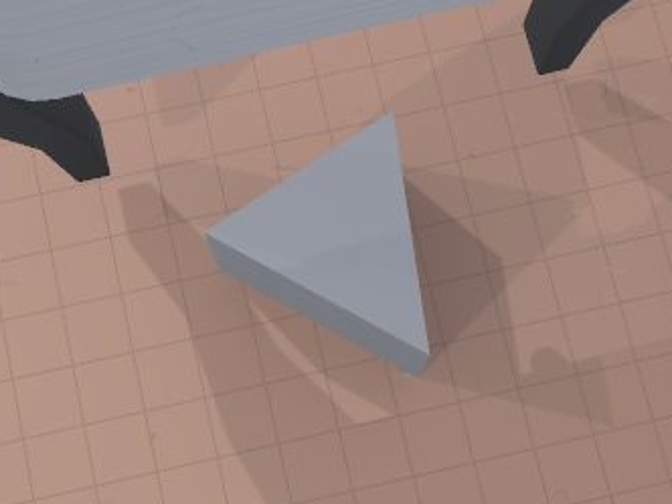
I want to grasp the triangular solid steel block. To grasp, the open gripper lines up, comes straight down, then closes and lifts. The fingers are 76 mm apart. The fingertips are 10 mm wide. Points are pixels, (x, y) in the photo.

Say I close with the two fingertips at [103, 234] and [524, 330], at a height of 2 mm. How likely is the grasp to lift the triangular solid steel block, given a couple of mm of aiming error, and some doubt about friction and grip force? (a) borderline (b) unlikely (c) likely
c
